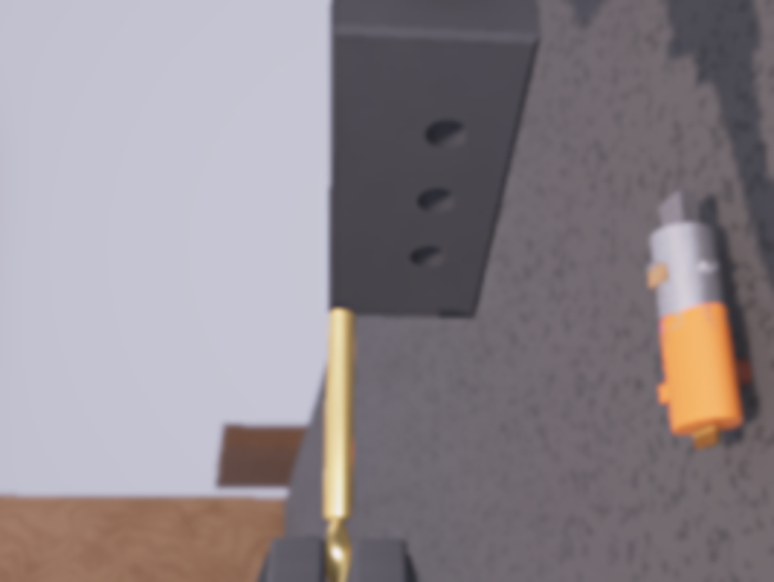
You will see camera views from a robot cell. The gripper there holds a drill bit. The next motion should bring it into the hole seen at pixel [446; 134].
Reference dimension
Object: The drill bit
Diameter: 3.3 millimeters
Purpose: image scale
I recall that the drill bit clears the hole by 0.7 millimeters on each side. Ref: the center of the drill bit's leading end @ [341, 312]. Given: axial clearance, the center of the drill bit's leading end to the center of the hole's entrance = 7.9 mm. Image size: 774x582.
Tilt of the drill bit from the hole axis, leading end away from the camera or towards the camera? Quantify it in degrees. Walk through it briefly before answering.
If it were straight, the drill bit would be seen about 59° from end-on
It's seen about 75° from end-on
Its rear end leans 75 - 59 = 16° away from the camera, so its leading end points towards the camera
Answer: Towards, 16 degrees
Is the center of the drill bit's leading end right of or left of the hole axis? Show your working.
Leading end at [341, 312], hole at [446, 134]
Gap along the axis ≈ 7.9 mm
Pushed straight in, it lands at [343, 259]
Its miss has a component of 102.0 px left
Scale that way ≈ 8.51 px/mm
Offset = 102.0 / 8.51 = 12.0 mm
Answer: Left
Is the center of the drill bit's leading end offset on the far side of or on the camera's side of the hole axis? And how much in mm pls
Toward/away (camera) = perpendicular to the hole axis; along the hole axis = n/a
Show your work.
Leading end at [341, 312], hole at [446, 134]
Gap along the axis ≈ 7.9 mm
Pushed straight in, it lands at [343, 259]
Its miss has a component of 124.4 px away from the camera
Scale that way ≈ 5.16 px/mm
Offset = 124.4 / 5.16 = 24.1 mm
Answer: Far side, 24.1 mm
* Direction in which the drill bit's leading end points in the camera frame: [-0.01, -0.95, 0.32]
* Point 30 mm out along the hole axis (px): [456, 383]
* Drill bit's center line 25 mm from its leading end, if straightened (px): [335, 509]
